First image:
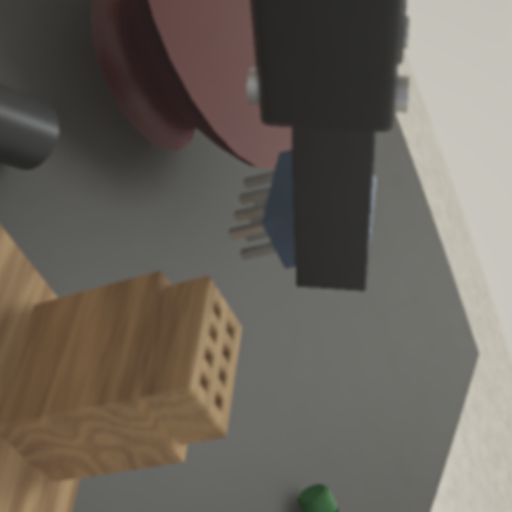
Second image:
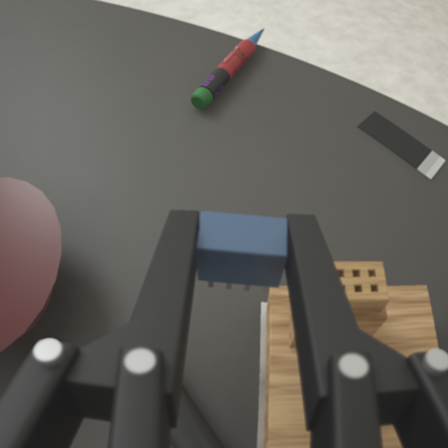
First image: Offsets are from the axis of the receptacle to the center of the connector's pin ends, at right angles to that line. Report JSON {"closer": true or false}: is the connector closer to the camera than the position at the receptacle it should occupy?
{"closer": false}
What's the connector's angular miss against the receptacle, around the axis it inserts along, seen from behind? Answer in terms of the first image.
2.8 degrees clockwise
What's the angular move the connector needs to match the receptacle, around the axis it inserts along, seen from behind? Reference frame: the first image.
2.8 degrees counterclockwise
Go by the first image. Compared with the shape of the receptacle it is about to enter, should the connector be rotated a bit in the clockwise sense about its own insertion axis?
No
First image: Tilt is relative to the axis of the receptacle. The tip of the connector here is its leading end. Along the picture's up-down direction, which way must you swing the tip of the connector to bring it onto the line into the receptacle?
Downward
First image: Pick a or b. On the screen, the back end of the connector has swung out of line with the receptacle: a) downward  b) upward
a
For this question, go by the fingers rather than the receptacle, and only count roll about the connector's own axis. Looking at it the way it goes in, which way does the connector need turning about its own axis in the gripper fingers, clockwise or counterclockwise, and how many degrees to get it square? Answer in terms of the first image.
3.9° counterclockwise
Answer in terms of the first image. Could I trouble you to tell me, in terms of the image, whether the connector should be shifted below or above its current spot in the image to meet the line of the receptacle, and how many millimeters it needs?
Below, 22 mm
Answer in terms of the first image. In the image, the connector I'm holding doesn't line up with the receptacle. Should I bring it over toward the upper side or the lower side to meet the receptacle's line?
lower
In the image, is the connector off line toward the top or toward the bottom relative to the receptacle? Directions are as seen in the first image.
Toward the top
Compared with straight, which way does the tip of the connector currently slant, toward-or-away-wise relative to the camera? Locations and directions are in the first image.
Away from the camera
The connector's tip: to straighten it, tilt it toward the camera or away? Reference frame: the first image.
Toward, by 2.0°.
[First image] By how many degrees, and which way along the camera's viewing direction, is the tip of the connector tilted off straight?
2.0° away from the camera
